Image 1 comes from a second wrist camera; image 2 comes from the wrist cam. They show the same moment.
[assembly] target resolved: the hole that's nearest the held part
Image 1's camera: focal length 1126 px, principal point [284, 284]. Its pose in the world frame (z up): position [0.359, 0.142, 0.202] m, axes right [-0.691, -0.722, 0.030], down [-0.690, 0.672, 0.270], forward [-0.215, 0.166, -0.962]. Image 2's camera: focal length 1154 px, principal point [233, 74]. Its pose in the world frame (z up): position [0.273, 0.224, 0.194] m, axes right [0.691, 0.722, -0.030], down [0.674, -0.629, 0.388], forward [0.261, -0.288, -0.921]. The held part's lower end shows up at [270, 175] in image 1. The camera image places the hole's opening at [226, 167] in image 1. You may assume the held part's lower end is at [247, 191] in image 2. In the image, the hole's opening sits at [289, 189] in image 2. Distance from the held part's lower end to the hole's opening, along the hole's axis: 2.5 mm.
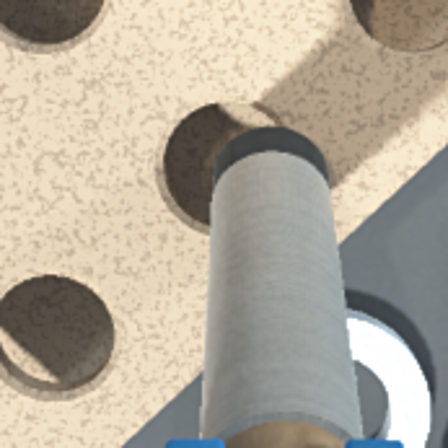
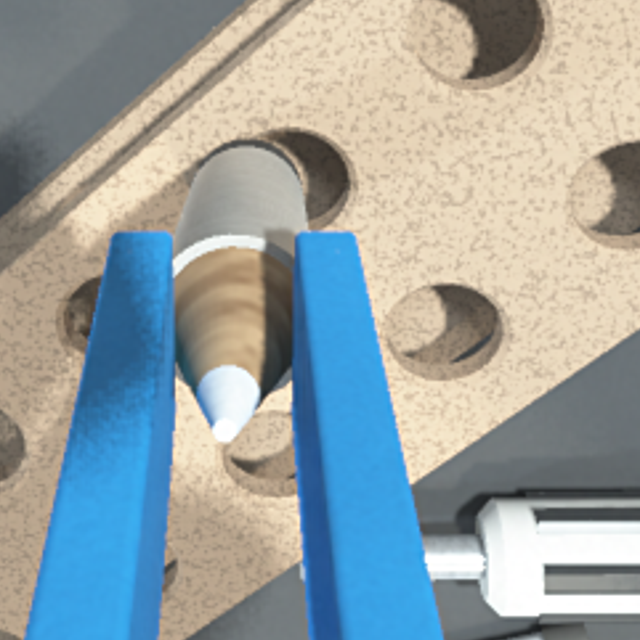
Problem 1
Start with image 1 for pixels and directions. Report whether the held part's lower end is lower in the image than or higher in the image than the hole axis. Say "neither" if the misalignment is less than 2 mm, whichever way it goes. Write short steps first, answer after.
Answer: Leading end at [270, 175], hole at [226, 167]
Gap along the axis ≈ 2.5 mm
Pushed straight in, it lands at [270, 172]
Its miss has a component of 5.5 px toward the bottom of the picture
Scale that way ≈ 6.4 px/mm
Offset = 5.5 / 6.4 = 0.9 mm
Answer: neither
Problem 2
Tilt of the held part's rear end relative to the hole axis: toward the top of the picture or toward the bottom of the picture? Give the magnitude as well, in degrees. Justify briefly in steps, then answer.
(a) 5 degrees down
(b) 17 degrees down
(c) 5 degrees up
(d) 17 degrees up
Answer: Leading end at [270, 175]
50 mm back along its center line: [278, 376]
If it were straight, that would be at [278, 255]
The difference has a component of 126.8 px toward the bottom of the picture
At about 8.46 px/mm, that's 126.8 / 8.46 = 15.0 mm
Its rear end leans asin(15.0 / 50) = 17° that way, so its leading end points toward the top of the picture
Answer: b
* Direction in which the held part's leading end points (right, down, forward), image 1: [-0.03, -0.55, 0.84]
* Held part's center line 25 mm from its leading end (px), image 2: [244, 226]
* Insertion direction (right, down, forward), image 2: [0.03, -0.39, 0.92]
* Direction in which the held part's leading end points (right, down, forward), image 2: [0.03, -0.09, 1.00]
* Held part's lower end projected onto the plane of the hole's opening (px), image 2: [247, 184]
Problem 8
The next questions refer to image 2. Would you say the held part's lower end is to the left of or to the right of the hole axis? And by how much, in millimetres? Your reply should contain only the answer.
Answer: Left, 6.7 mm
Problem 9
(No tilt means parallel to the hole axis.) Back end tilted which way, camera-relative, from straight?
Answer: Toward the camera.
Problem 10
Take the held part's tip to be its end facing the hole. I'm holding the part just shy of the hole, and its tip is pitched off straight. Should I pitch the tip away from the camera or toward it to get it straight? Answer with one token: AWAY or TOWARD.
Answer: TOWARD
